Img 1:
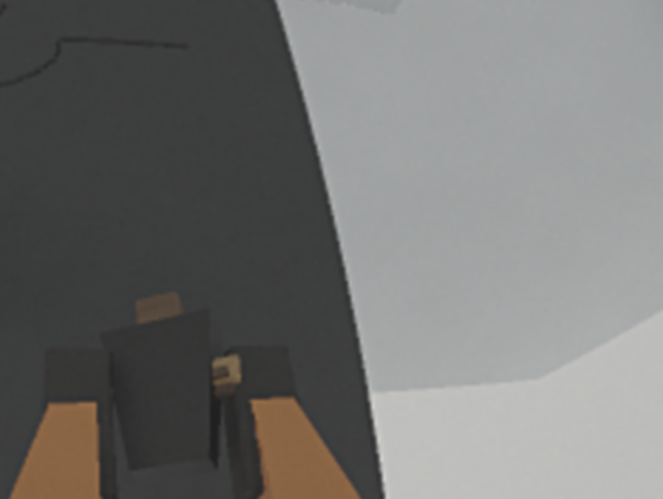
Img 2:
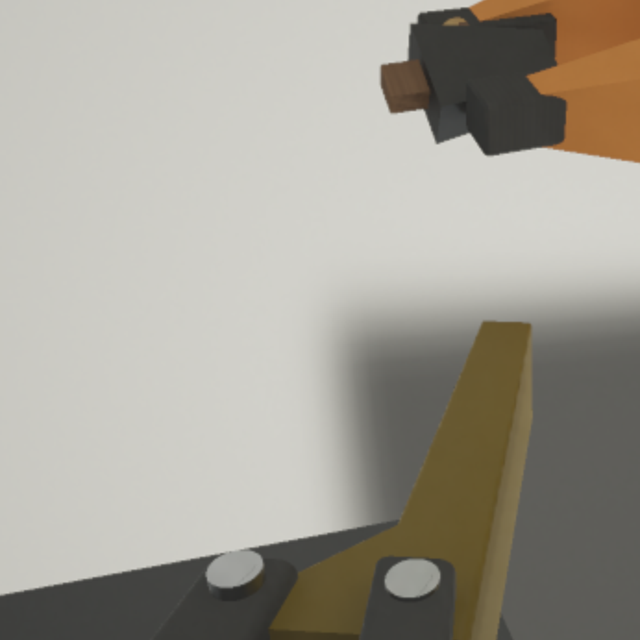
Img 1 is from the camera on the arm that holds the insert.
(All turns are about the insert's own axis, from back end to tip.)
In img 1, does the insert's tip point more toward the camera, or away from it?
away

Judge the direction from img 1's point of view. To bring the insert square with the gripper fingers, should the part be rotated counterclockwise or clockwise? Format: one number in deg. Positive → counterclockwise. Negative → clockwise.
-23

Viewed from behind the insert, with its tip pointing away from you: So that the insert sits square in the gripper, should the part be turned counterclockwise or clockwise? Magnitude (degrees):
clockwise, 23°

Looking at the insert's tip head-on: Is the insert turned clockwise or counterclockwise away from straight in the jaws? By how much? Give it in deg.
clockwise, 23°

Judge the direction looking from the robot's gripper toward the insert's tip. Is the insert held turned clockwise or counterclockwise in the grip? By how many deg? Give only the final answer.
counterclockwise, 23°
